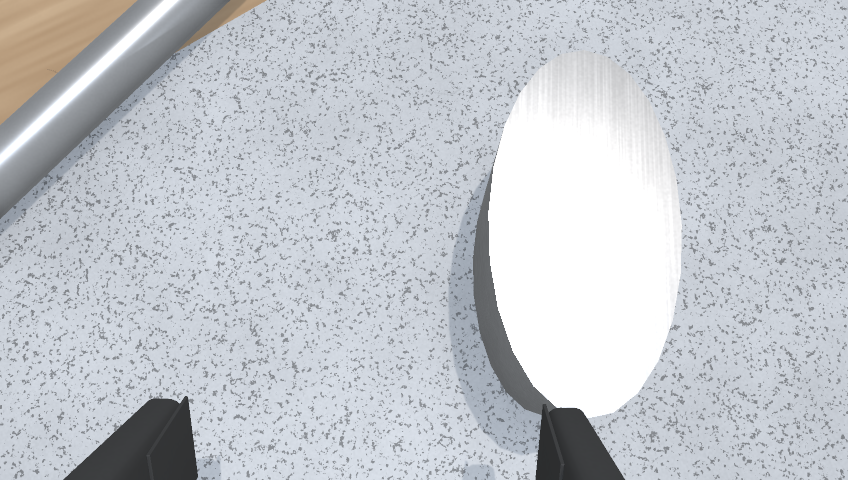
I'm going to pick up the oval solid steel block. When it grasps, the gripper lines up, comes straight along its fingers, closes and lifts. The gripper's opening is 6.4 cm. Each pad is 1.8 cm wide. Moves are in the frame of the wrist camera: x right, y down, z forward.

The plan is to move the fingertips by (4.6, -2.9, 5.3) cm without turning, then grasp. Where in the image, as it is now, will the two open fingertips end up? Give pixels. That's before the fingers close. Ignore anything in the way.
(436, 268) and (672, 273)

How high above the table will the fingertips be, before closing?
1.2 cm

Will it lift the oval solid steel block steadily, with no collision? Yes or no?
Yes
